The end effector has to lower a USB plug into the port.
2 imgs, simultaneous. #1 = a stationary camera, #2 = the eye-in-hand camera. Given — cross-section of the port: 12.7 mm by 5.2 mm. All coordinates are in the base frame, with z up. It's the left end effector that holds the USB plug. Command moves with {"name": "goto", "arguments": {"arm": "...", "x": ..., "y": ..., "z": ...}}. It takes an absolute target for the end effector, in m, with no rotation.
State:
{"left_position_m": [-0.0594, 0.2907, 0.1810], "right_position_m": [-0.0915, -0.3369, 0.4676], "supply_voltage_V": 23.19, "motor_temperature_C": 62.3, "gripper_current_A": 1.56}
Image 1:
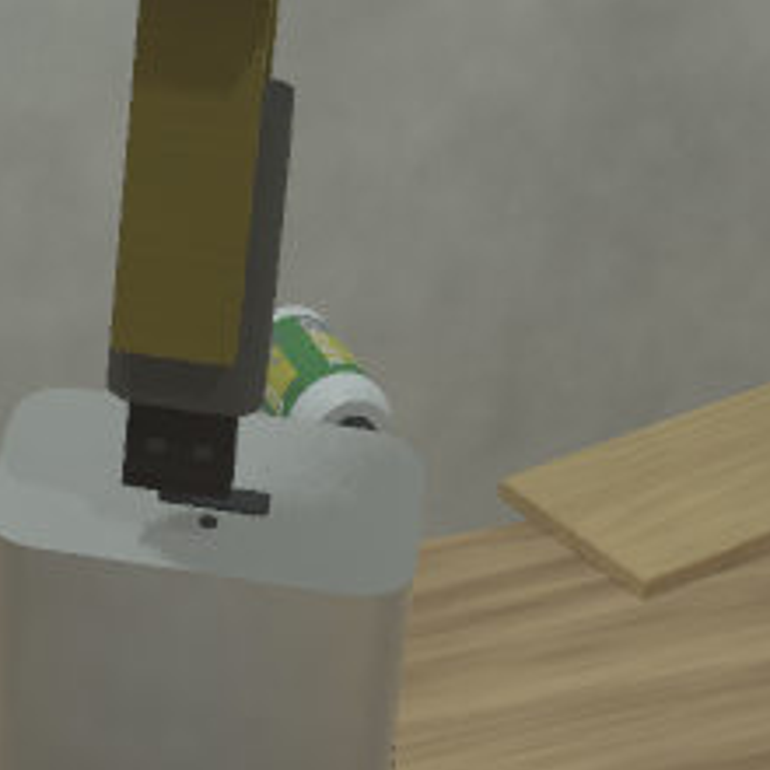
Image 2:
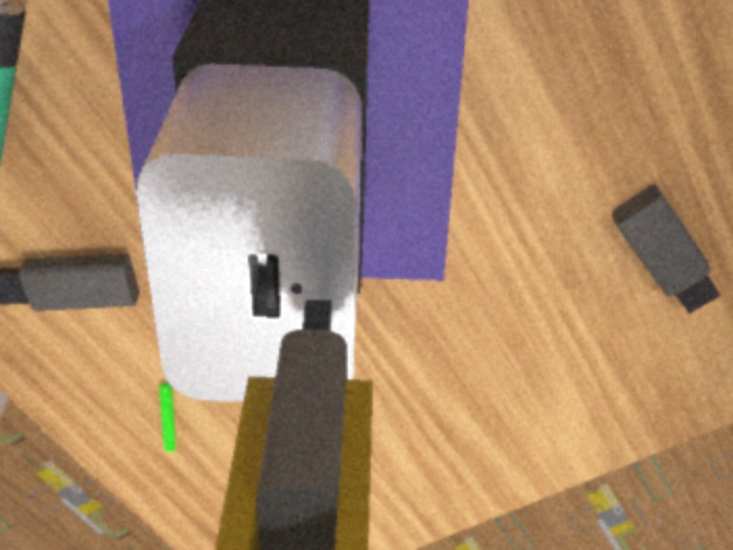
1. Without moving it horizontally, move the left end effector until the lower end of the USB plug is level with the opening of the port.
{"name": "goto", "arguments": {"arm": "left", "x": -0.0594, "y": 0.2907, "z": 0.1740}}
